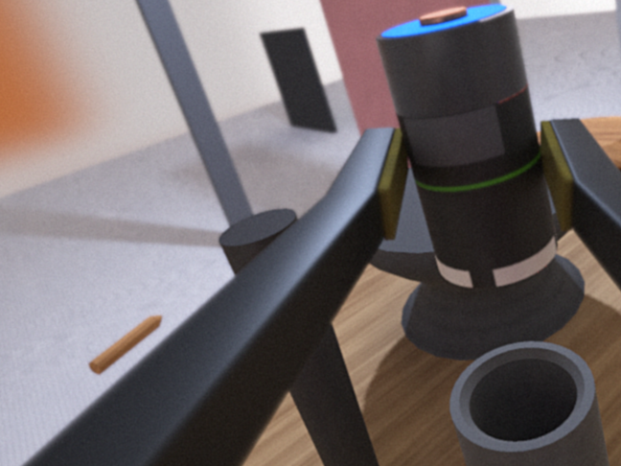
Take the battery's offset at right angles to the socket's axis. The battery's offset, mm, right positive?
2.0 mm
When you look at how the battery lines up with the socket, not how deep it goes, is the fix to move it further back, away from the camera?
Yes
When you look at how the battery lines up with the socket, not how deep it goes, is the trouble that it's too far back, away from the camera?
No
